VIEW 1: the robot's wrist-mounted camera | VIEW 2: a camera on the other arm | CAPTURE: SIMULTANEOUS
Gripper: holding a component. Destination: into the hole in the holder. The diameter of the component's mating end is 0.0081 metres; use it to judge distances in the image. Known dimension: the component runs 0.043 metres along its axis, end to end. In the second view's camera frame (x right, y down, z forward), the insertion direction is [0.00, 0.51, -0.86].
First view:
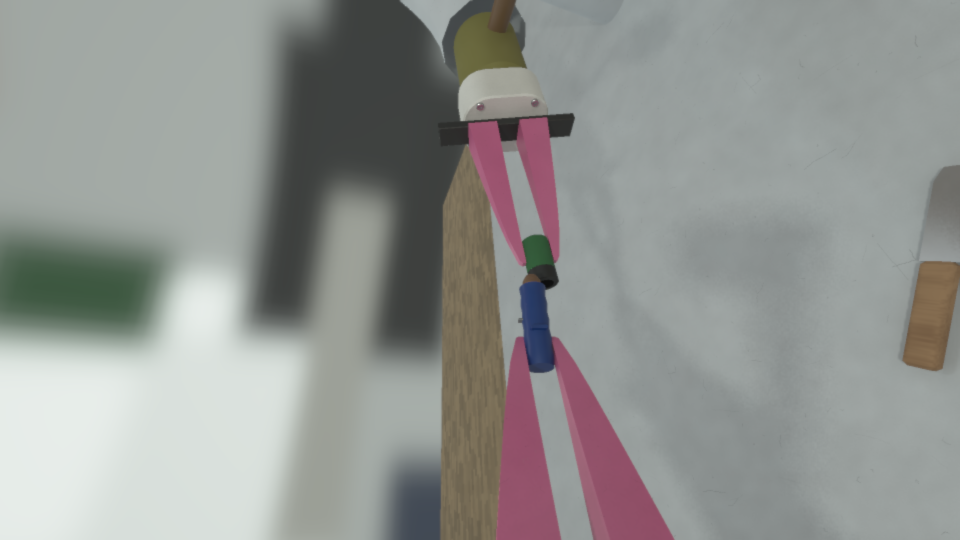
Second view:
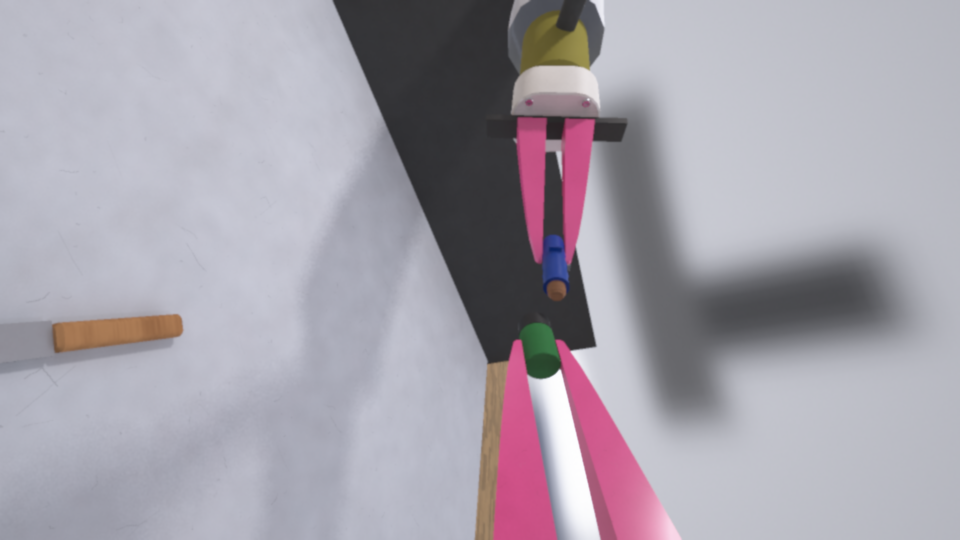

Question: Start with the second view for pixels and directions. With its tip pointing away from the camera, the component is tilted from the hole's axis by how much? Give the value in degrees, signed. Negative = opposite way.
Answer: 3

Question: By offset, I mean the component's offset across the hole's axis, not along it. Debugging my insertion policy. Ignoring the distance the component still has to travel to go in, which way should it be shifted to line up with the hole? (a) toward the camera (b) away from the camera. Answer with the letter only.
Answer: b

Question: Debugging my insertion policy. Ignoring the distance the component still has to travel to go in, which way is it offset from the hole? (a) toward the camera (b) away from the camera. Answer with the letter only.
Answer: a
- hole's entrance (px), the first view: (544, 284)
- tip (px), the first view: (530, 277)
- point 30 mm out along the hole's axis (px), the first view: (559, 342)
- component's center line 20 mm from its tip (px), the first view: (535, 315)
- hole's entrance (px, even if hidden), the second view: (533, 324)
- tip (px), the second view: (557, 296)
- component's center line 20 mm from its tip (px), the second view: (554, 269)
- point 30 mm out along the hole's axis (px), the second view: (525, 287)
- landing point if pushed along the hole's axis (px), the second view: (558, 299)
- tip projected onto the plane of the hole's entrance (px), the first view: (529, 272)
